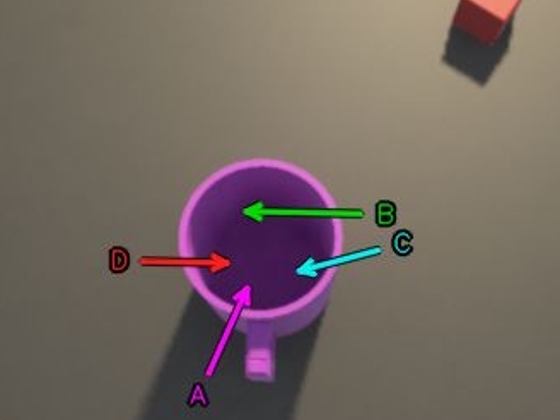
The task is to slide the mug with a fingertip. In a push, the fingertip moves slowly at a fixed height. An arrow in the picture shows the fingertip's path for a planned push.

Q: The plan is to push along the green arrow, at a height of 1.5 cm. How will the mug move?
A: It slides, and turns counterclockwise by about 45° (seen from above).
